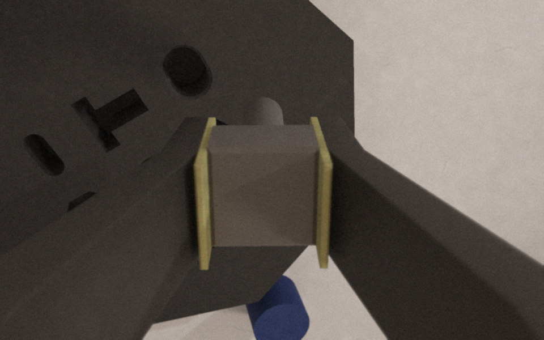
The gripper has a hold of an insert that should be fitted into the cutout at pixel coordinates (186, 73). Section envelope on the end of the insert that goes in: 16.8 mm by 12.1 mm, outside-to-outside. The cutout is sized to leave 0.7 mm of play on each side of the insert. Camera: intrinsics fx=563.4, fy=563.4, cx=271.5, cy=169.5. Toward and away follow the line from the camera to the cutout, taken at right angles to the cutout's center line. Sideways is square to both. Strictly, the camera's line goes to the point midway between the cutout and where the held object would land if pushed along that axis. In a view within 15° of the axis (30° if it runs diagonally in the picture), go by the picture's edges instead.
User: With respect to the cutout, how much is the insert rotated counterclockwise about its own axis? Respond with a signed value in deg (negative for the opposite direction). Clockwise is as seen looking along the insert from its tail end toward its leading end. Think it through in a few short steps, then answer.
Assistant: Across its leading end, its midline runs from [243, 123] to [282, 123]
Matched to the cutout, that would run from [245, 132] to [280, 114]
So it's rolled about 28° clockwise
=> -28
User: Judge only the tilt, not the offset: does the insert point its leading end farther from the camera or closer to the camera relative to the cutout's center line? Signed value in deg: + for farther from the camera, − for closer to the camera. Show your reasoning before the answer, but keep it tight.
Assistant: If it were straight, the insert would be seen about 25° from end-on
It's seen about 17° from end-on
Its tail end leans 25 - 17 = 8° closer to the camera, so its leading end points farther from the camera
=> 8
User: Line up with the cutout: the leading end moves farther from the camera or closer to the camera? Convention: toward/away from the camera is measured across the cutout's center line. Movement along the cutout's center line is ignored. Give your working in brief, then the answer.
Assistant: Leading end at [263, 123], cutout at [186, 73]
Gap along the axis ≈ 32.6 mm
Pushed straight in, it lands at [243, 91]
Its miss has a component of 40.3 px farther from the camera
Scale that way ≈ 2.75 px/mm
Offset = 40.3 / 2.75 = 14.7 mm
=> closer
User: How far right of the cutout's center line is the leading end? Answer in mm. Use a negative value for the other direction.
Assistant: 15.4
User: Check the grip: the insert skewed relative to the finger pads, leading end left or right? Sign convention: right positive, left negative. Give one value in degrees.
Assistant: 0
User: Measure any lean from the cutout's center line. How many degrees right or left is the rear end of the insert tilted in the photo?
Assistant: 9° left.
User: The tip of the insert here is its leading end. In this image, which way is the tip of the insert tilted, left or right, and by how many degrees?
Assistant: Right, 9 degrees
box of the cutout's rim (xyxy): [163, 47, 209, 97]
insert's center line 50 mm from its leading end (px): [263, 189]
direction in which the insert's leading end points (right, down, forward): [-0.02, -0.37, 0.93]
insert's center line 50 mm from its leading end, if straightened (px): [309, 201]
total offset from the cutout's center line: 21.3 mm
